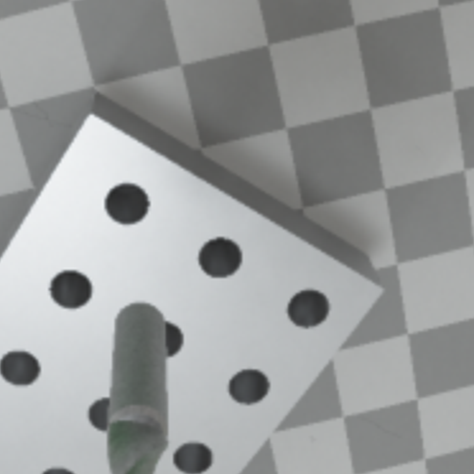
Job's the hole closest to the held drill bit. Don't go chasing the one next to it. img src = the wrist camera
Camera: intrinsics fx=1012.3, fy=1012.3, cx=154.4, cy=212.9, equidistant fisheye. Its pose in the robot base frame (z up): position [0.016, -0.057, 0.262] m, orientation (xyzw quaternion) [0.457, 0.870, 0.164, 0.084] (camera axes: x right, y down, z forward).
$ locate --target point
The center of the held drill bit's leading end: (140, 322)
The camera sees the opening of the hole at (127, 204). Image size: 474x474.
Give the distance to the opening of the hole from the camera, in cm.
25.5 cm
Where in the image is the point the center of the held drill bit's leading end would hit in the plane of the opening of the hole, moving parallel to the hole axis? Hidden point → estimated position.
(142, 212)
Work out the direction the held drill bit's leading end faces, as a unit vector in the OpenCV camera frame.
[0.00, -0.36, 0.93]
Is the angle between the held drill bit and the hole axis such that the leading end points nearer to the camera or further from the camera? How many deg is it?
0°
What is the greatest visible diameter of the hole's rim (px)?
46
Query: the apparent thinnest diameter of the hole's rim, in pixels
43
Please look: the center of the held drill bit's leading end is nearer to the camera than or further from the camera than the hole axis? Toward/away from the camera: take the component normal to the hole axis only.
Further
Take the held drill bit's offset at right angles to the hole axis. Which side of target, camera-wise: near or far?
Far.
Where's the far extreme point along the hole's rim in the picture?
(126, 225)
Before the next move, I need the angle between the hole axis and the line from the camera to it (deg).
21
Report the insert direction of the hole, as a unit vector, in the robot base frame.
[0.00, 0.00, -1.00]
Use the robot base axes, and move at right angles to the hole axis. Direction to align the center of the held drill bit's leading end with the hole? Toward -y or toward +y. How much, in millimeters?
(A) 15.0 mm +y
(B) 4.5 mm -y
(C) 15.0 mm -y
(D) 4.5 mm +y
B
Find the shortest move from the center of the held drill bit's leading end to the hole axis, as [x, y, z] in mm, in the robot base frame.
[0.3, -4.5, 0.0]
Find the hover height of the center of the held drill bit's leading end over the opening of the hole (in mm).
60.0
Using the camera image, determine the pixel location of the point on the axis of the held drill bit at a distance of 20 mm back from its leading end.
(139, 373)
